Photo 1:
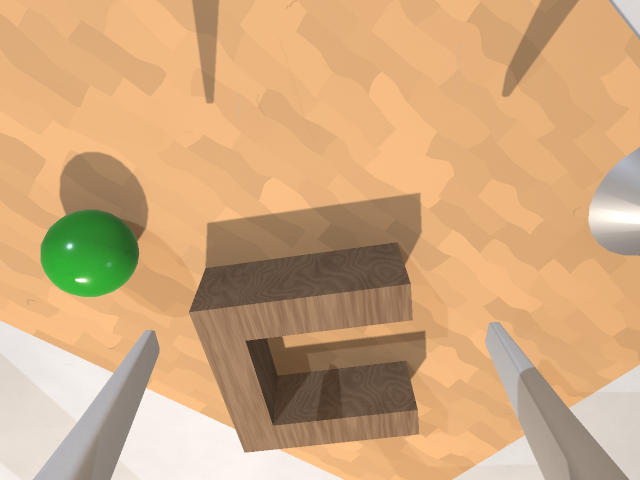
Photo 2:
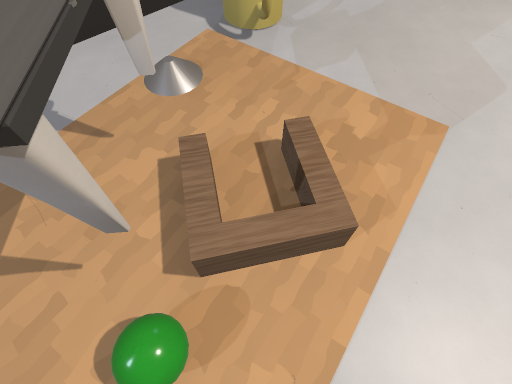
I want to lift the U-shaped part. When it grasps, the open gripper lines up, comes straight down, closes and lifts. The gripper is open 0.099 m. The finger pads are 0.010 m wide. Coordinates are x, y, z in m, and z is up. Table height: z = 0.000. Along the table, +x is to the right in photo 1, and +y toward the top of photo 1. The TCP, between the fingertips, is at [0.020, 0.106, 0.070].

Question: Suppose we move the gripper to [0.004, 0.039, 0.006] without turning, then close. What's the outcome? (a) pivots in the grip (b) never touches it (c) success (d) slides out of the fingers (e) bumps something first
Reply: c

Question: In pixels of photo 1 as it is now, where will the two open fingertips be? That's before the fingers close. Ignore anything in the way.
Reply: [188, 349] and [384, 345]

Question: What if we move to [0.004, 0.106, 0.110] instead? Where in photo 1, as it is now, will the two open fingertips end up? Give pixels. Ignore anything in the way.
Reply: [24, 470] and [473, 460]

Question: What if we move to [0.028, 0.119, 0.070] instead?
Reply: [176, 305] and [523, 297]

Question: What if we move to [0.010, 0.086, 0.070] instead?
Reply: [136, 385] and [442, 378]

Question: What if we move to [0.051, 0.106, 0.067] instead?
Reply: [259, 333] and [582, 325]

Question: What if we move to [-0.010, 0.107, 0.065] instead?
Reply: [63, 327] and [384, 320]

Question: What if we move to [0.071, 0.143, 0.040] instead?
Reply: [324, 185] and [639, 177]
